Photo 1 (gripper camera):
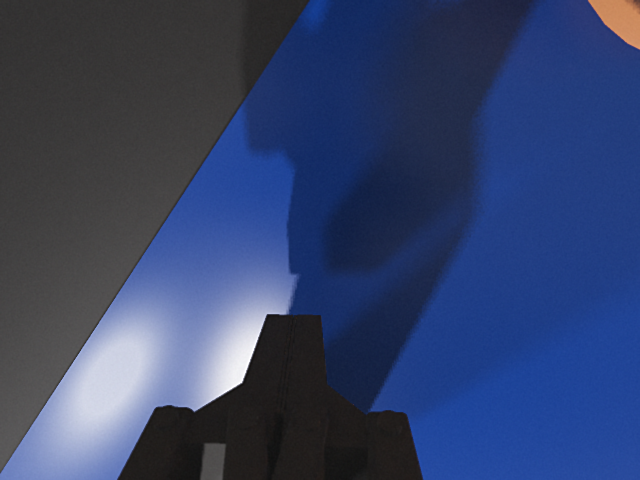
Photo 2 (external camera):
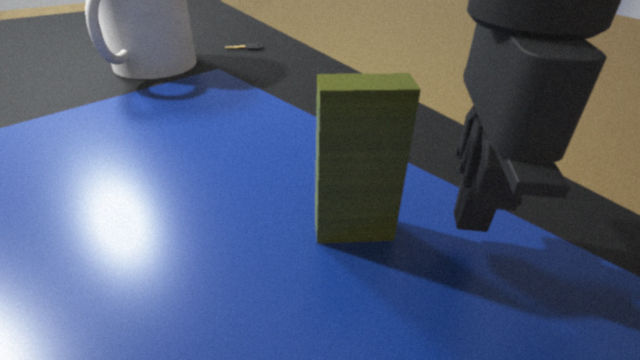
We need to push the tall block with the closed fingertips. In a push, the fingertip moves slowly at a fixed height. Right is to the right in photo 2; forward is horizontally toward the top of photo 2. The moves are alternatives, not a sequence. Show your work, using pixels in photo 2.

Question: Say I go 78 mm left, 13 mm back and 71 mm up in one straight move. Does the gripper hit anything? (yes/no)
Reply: Path of the gripper's tip: (469, 221) to (337, 116)
Height above the table: 15 mm to 86 mm
After 40 mm, a finger hits the tall block at (413, 127).
Answer: yes

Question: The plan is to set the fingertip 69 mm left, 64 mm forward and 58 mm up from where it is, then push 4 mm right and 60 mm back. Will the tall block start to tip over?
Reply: Center of mass: (359, 165)
Path: (347, 78) to (363, 125)
The push is 73 mm up, and the edge of the base is 10 mm past the center of mass.
Tipping takes table friction over about 0.1, and most tables have more.
Answer: Yes.

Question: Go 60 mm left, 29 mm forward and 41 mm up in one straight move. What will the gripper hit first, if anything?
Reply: Path of the gripper's tip: (469, 221) to (365, 130)
Height above the table: 15 mm to 56 mm
After 37 mm, a finger hits the tall block at (410, 144).
Answer: The tall block

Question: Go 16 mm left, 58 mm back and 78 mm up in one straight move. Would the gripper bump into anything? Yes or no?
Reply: Path of the gripper's tip: (469, 221) to (530, 160)
Height above the table: 15 mm to 93 mm
Nothing is in the way.
Answer: No
